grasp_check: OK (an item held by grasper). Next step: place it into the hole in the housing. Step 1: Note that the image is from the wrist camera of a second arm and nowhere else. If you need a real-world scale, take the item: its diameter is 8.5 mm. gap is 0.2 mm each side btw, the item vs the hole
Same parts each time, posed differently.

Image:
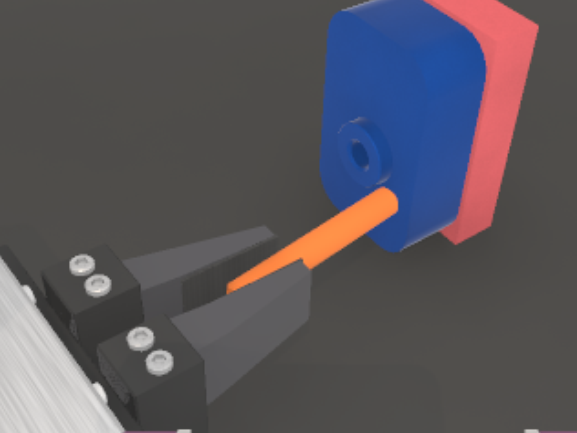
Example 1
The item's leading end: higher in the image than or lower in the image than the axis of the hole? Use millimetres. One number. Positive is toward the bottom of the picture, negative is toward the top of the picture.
15.6
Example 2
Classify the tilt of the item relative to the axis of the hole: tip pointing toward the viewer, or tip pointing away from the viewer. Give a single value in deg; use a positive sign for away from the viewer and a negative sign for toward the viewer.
5
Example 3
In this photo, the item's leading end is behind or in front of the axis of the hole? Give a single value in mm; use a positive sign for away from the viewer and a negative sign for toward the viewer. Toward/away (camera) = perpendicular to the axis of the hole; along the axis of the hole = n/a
-17.7
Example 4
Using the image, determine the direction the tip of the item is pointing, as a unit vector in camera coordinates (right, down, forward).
[0.69, -0.46, 0.56]
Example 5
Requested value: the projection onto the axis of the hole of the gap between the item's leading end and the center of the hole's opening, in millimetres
7.5

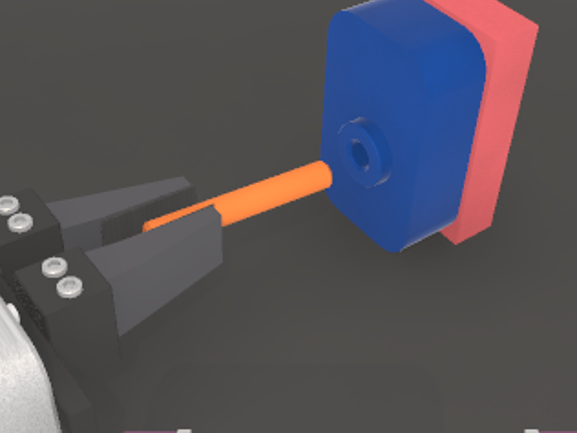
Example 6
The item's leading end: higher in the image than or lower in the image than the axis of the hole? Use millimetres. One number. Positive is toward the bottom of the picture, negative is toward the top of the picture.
1.0
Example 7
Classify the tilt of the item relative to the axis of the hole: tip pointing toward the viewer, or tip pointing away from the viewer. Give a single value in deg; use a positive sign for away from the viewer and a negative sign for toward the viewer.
-4
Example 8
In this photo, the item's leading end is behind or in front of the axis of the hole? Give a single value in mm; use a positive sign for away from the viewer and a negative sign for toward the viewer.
1.1
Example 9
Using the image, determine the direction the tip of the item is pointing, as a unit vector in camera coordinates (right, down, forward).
[0.83, -0.34, 0.45]
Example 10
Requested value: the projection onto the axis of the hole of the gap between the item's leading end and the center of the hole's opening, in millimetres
11.9

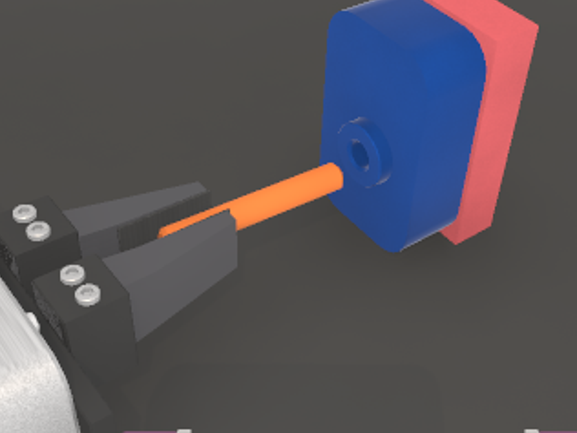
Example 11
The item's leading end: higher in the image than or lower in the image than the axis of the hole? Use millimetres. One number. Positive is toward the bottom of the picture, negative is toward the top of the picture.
2.8
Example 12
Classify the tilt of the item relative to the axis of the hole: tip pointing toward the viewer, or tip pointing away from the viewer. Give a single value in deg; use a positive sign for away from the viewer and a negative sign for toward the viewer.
-2
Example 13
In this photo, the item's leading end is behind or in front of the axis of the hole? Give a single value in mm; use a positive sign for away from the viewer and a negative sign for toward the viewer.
1.3
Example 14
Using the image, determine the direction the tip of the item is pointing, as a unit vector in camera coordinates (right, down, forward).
[0.81, -0.36, 0.47]
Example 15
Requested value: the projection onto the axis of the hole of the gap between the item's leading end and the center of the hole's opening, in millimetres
8.5

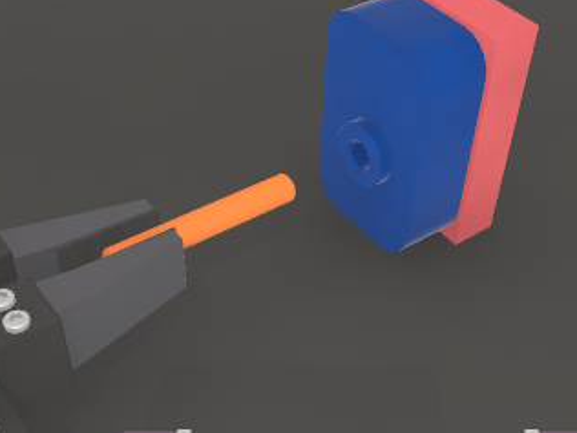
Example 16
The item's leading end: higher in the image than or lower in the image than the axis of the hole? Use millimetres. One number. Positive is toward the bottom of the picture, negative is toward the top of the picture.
0.0
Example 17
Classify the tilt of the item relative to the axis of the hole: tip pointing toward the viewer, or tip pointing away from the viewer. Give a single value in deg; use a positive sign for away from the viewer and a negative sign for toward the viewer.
0
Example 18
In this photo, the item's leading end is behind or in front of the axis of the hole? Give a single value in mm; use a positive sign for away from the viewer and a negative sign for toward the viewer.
0.0
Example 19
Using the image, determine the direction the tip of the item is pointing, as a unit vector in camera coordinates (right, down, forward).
[0.77, -0.39, 0.50]
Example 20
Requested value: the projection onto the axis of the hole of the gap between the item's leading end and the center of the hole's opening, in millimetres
25.9

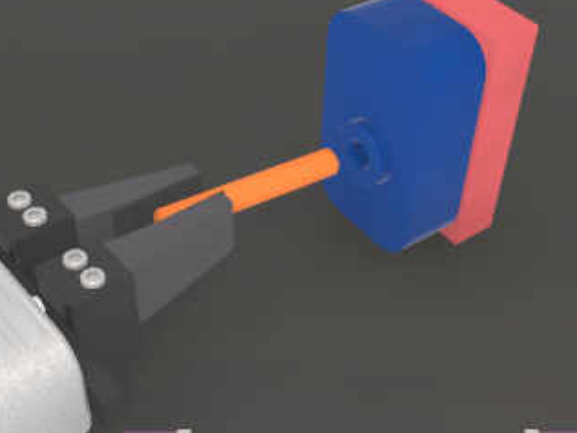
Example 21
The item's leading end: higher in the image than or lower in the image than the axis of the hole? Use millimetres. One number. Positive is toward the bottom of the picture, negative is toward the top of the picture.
-1.7
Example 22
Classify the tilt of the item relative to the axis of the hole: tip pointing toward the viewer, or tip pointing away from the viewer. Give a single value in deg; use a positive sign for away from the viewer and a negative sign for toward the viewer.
-3
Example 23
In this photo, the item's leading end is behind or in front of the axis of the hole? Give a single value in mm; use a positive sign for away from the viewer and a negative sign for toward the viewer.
2.6
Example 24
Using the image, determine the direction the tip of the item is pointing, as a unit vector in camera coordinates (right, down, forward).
[0.82, -0.35, 0.46]
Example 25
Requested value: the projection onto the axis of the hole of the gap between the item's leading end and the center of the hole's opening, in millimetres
7.2

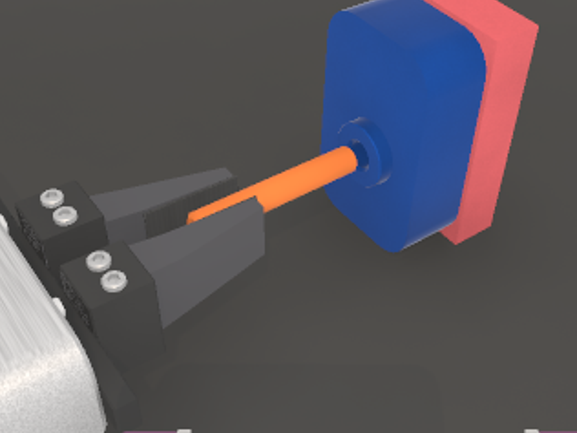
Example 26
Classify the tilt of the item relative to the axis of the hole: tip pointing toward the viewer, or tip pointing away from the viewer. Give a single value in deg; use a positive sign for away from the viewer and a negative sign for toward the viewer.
5
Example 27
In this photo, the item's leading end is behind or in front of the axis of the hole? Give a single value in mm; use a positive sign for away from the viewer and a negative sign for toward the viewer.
2.4
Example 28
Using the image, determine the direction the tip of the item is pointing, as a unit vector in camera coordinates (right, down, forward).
[0.72, -0.38, 0.58]
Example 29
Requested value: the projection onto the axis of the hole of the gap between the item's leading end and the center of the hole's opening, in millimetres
1.5

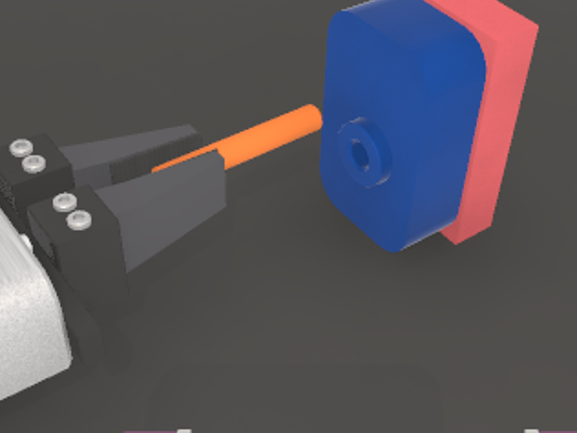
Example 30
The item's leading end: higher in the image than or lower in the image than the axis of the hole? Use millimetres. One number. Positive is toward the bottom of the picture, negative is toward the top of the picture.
-16.3
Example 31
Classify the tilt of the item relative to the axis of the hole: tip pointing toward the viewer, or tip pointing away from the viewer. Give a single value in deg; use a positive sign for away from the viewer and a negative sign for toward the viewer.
1
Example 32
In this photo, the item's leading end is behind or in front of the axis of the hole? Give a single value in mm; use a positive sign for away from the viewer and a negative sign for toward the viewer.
13.4
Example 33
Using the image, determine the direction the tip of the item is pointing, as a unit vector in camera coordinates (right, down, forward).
[0.76, -0.40, 0.51]
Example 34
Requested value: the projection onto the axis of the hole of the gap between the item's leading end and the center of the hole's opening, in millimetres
0.2

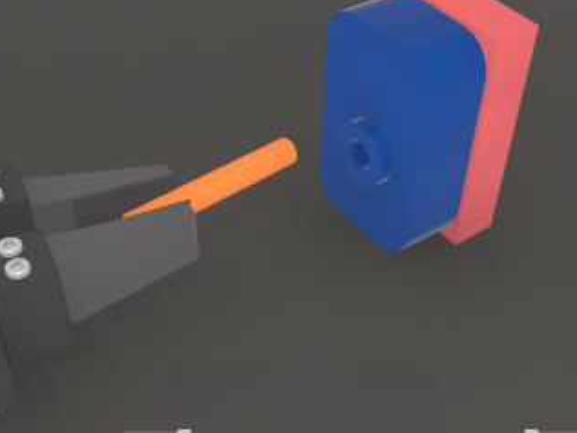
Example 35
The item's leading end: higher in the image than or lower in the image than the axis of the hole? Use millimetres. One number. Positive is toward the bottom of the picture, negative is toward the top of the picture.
-9.9
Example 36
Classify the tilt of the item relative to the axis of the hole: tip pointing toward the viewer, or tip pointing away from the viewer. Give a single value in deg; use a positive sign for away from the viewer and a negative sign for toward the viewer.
3
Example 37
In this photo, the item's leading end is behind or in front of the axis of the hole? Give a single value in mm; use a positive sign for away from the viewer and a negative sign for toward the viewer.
10.0
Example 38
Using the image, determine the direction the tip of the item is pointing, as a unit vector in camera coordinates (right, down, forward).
[0.72, -0.44, 0.54]
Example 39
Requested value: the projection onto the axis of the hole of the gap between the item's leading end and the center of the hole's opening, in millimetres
15.3
